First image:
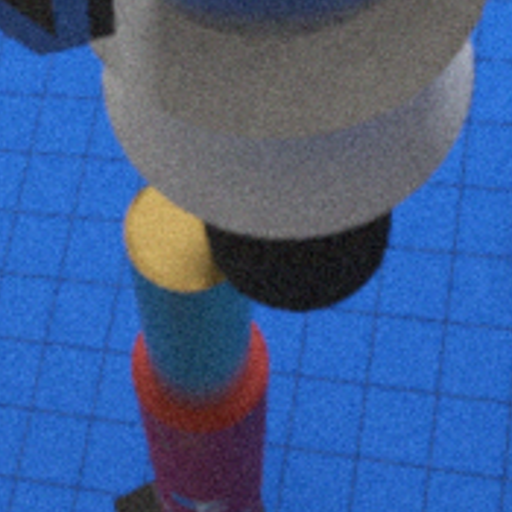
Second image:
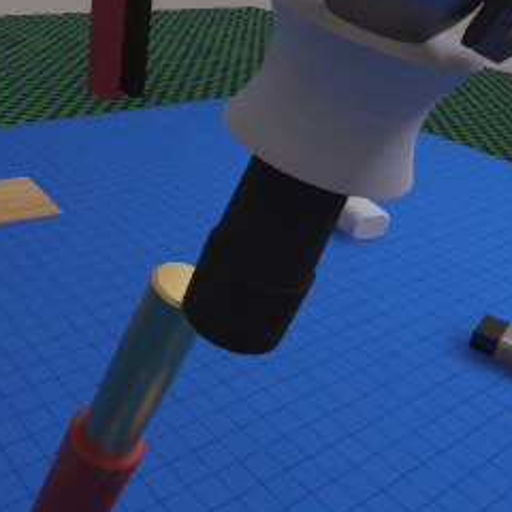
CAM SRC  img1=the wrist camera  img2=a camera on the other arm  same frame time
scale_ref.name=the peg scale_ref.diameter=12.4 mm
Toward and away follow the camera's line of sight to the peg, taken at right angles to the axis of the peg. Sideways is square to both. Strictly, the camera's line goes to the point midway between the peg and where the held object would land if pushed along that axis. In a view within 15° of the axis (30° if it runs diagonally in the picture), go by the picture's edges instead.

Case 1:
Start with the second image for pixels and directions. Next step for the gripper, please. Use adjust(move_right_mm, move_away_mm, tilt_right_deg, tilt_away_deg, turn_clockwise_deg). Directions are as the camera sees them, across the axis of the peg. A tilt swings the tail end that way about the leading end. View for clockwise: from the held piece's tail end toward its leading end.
adjust(-9.2, 4.4, 4, 0, 0)
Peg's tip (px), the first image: (188, 225)
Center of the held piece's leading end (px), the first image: (297, 223)
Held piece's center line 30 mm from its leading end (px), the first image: (287, 81)
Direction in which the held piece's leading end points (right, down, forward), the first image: [0.09, 0.47, 0.88]
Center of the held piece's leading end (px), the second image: (231, 317)
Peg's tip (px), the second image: (186, 283)
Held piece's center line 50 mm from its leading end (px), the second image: (375, 21)
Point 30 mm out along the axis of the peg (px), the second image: (262, 136)
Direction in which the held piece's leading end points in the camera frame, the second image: [-0.26, 0.79, 0.56]
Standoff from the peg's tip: 2 mm
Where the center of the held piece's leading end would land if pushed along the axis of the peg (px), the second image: (227, 324)
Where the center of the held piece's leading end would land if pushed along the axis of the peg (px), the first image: (297, 230)
